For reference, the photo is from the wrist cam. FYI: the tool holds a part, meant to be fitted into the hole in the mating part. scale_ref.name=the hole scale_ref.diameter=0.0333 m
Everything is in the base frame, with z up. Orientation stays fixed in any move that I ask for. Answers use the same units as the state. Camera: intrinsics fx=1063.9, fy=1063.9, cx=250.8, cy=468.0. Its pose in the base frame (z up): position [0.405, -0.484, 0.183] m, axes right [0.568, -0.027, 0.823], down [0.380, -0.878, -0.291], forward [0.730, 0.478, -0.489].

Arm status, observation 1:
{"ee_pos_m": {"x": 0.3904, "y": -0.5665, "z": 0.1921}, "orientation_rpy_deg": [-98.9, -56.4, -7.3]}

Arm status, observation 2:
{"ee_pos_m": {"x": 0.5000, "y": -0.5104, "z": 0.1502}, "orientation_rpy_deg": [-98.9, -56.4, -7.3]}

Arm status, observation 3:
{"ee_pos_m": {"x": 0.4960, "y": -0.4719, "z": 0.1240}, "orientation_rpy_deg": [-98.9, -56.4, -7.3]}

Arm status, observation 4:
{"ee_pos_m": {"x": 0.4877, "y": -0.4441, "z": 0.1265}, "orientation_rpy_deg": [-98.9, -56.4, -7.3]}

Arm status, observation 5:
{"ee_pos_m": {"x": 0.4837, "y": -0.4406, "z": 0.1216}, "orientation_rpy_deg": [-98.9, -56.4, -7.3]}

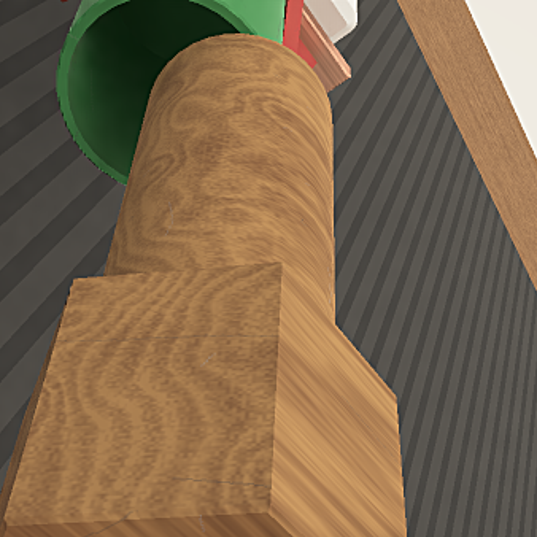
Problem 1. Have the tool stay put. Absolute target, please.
{"x": 0.4837, "y": -0.4406, "z": 0.1216}
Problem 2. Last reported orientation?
[-98.9, -56.4, -7.3]
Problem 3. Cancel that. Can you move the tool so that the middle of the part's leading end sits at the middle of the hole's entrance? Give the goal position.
{"x": 0.4740, "y": -0.4376, "z": 0.1138}
